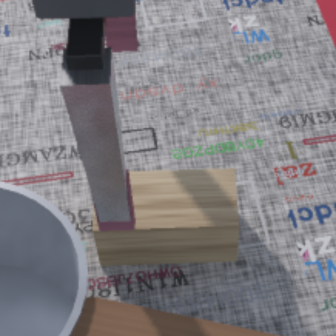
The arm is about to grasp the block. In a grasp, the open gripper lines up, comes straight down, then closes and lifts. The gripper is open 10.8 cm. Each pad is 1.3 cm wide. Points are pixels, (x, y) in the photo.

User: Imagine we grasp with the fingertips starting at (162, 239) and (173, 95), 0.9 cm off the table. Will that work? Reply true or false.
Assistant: false
